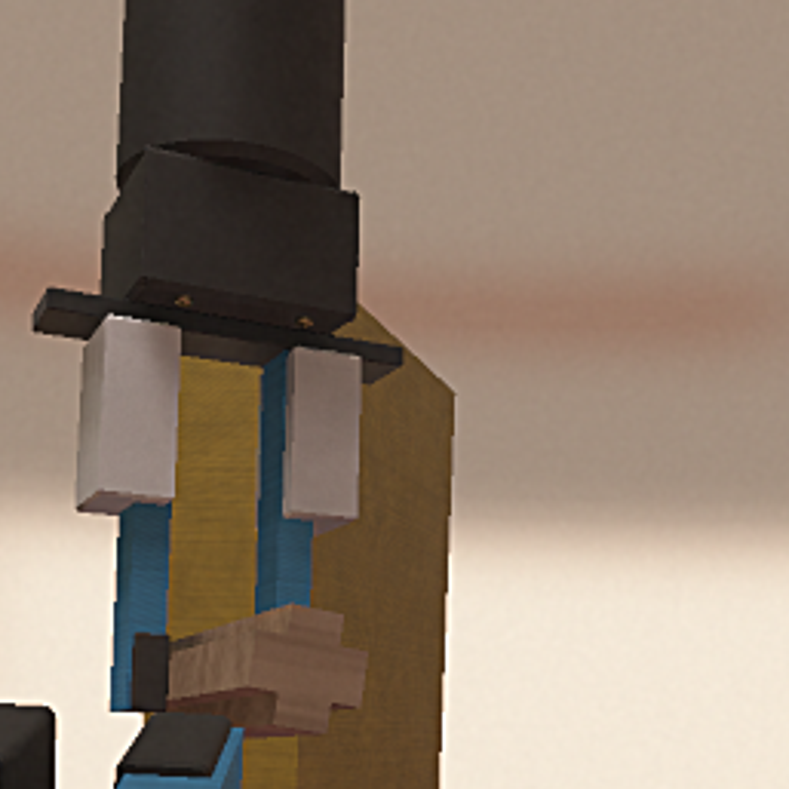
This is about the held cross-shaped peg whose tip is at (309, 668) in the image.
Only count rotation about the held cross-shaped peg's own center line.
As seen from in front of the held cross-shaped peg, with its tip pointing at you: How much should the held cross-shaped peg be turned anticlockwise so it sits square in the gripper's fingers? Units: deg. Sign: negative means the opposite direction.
8
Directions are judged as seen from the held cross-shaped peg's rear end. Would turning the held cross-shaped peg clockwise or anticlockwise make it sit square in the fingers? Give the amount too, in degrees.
8° clockwise
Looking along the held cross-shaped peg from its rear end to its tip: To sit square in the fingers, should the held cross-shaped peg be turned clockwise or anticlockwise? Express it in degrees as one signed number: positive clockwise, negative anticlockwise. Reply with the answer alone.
8
